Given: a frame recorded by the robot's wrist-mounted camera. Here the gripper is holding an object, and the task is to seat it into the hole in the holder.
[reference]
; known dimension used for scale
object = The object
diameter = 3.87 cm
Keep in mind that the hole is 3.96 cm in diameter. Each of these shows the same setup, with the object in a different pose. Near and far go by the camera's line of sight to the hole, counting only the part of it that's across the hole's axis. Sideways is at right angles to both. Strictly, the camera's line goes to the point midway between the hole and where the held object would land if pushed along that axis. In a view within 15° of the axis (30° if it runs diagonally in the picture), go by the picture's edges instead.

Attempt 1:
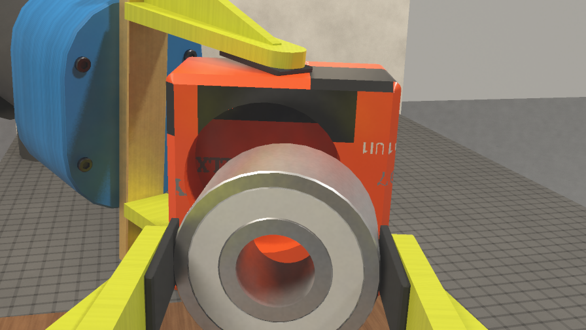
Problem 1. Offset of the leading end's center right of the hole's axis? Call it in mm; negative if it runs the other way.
5.9

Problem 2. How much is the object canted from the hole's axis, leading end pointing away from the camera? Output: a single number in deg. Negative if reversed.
0
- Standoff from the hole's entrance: 25.1 mm

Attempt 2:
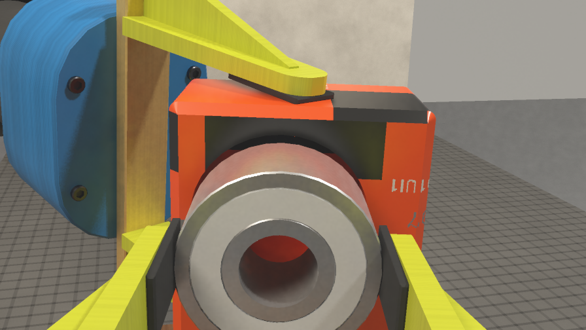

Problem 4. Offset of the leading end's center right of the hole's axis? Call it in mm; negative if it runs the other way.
0.1

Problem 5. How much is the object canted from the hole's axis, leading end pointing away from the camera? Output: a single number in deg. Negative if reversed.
0
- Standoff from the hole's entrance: 5.2 mm

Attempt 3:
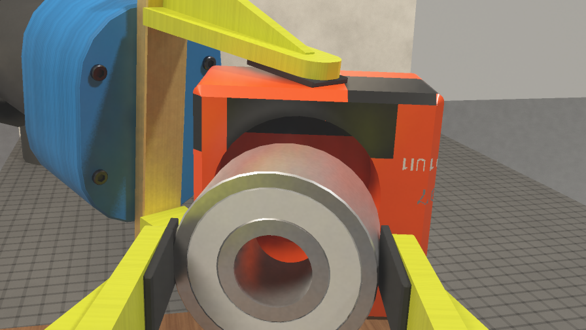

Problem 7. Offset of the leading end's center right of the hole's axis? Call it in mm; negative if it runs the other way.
-1.8

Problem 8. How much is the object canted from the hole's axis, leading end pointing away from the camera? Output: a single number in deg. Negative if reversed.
0
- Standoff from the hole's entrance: 14.6 mm

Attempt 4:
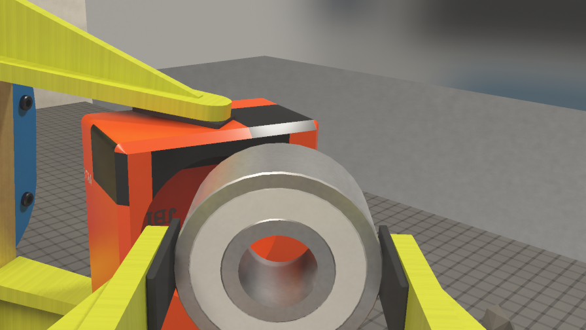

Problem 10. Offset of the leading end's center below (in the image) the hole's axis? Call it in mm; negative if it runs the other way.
-9.2

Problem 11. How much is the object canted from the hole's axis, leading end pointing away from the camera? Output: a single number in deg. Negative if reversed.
25
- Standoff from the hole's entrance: 31.2 mm
